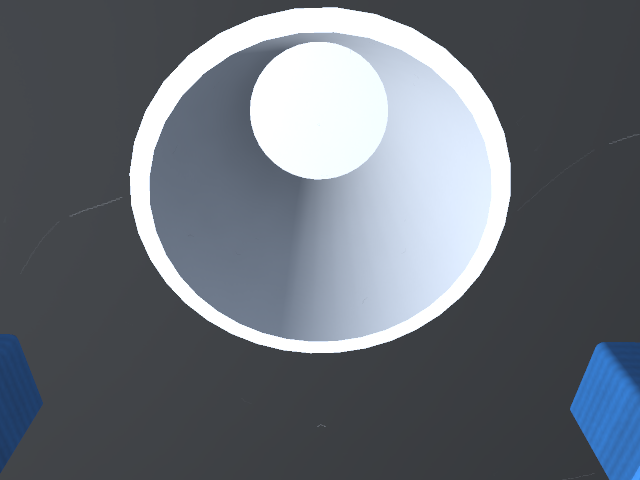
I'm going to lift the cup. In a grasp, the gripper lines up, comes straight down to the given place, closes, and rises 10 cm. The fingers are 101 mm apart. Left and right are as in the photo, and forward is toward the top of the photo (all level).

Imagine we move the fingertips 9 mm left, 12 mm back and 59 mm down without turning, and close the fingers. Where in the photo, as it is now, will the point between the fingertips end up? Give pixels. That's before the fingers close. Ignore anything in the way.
(284, 257)

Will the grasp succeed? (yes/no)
no

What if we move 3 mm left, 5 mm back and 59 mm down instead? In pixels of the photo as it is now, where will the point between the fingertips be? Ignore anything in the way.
(302, 236)

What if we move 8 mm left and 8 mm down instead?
(270, 344)
